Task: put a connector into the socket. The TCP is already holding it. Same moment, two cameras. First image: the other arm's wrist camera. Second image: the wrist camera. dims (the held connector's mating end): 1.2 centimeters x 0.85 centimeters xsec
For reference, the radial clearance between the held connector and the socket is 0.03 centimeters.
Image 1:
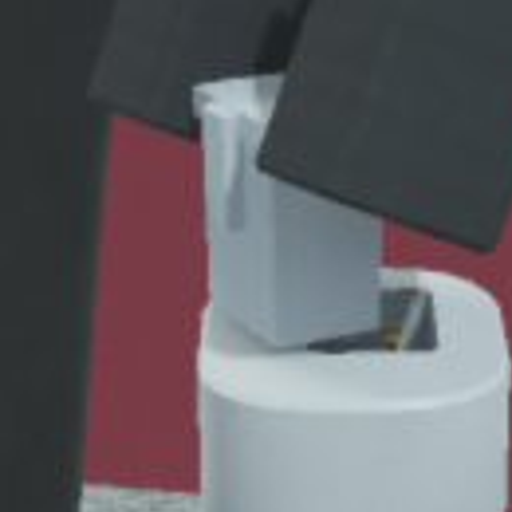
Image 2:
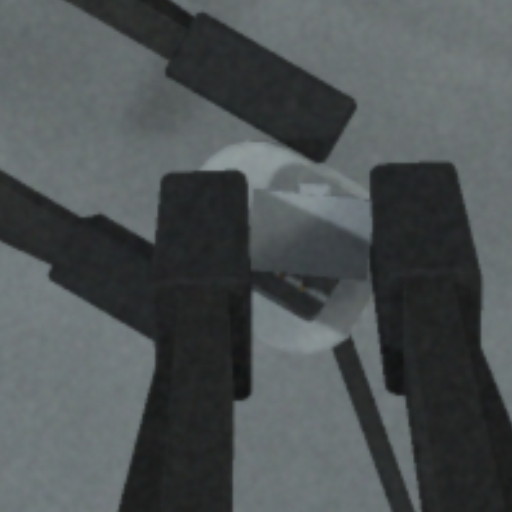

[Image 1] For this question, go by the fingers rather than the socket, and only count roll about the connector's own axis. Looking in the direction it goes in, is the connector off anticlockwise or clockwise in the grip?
clockwise

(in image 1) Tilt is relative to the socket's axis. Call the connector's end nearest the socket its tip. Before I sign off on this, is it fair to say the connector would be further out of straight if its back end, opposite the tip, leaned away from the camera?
Yes

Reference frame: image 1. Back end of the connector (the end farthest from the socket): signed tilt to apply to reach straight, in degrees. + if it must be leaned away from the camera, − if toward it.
-3°

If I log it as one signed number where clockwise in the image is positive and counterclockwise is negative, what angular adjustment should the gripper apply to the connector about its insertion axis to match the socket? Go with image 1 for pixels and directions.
25°

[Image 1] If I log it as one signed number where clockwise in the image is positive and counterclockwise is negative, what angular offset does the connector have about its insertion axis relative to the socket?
-25°

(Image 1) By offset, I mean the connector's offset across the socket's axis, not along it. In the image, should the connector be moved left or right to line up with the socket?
Right

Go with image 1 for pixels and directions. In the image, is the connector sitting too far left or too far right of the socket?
Left

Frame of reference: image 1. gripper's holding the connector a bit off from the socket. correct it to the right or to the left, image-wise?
to the right
